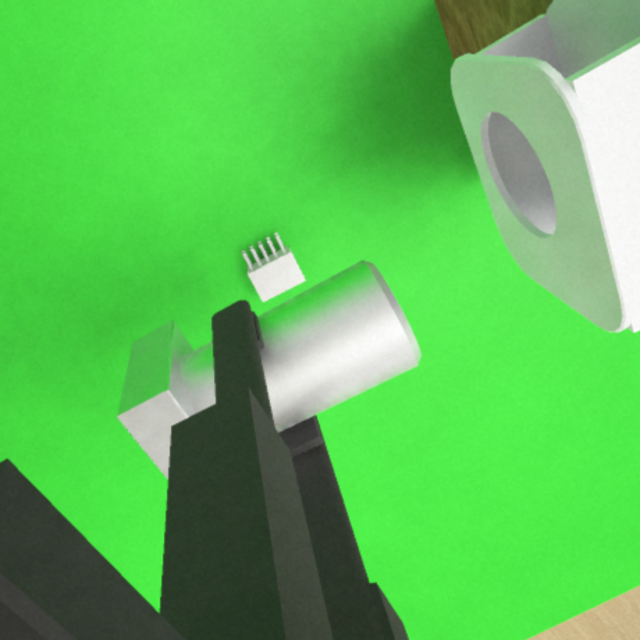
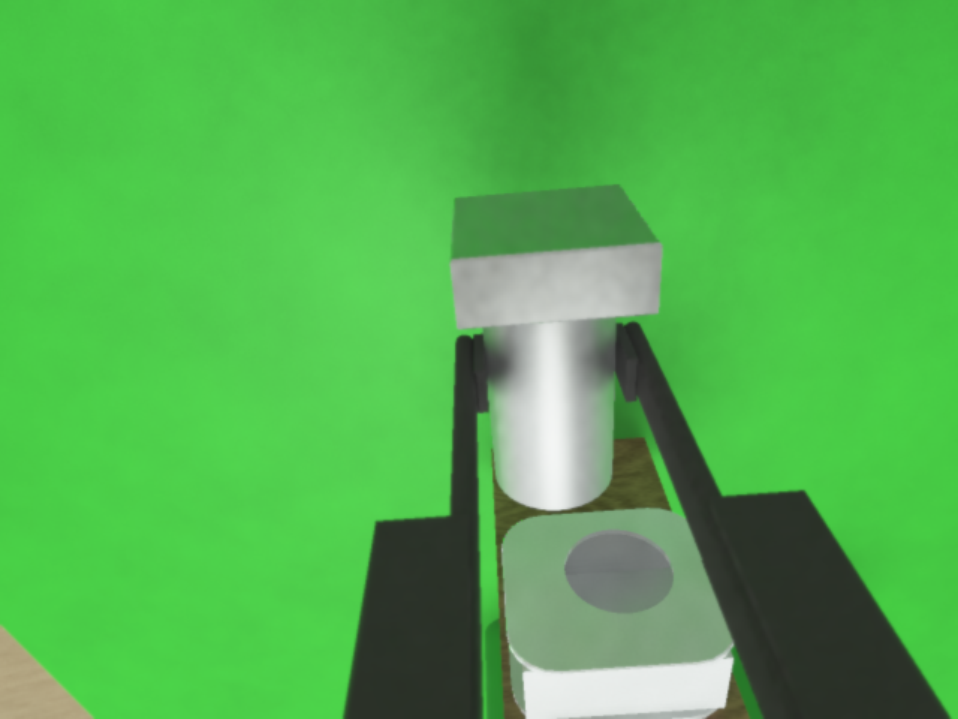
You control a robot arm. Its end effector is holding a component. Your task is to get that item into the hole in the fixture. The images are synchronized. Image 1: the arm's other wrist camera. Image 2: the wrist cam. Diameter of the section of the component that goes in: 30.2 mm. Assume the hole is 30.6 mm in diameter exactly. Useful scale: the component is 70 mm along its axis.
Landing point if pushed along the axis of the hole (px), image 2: (556, 567)
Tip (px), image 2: (553, 474)
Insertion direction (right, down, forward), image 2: [0.08, 0.86, 0.51]

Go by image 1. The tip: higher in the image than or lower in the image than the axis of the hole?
Lower
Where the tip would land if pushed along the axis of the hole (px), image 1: (532, 240)
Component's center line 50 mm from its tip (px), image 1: (224, 396)
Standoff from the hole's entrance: 34.7 mm
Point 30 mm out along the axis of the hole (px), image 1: (390, 244)
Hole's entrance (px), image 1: (516, 176)

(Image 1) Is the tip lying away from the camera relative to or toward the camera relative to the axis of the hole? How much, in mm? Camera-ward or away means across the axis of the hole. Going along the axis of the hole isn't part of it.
Away, 9.7 mm

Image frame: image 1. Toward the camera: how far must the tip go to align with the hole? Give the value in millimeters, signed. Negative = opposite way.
9.7
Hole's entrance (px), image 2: (618, 568)
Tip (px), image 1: (396, 309)
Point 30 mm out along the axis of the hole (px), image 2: (621, 488)
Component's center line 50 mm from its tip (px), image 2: (547, 302)
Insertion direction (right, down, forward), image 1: [0.86, -0.45, -0.24]
